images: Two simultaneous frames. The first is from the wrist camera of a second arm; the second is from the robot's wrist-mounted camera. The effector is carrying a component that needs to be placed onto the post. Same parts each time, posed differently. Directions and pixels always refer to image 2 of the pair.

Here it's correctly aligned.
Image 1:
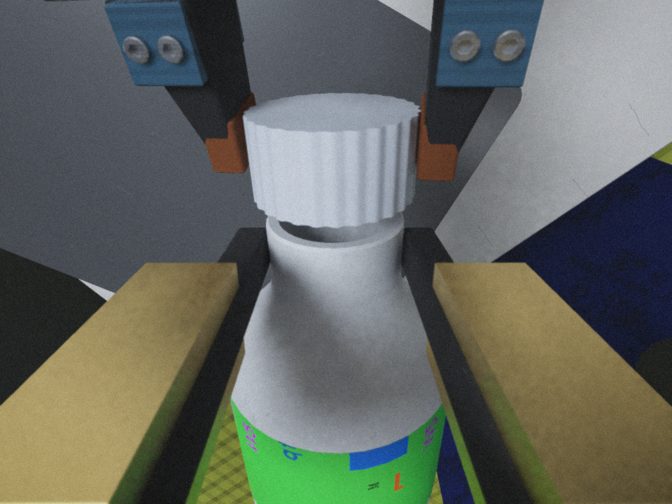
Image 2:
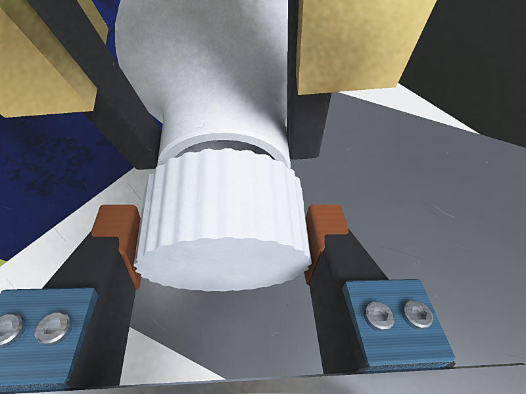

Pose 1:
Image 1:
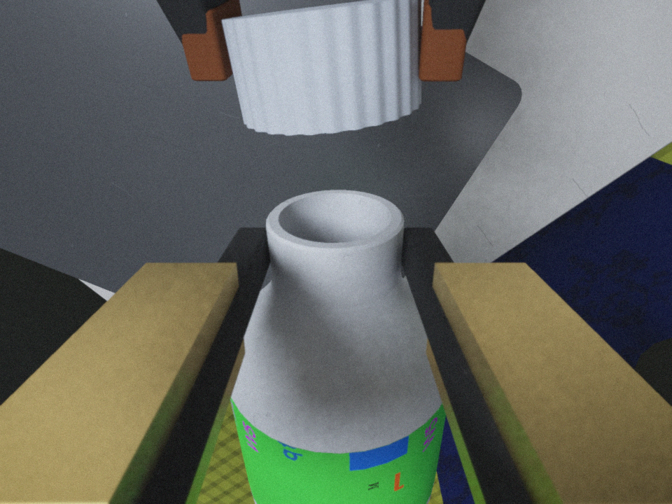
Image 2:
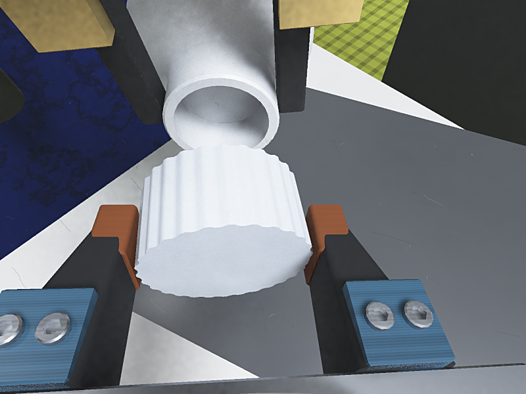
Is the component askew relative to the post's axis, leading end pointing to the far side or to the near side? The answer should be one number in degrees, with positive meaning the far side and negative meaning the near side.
1.6
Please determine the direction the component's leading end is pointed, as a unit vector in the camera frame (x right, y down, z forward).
[-0.13, -0.81, 0.57]
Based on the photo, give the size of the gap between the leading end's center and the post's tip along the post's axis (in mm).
32
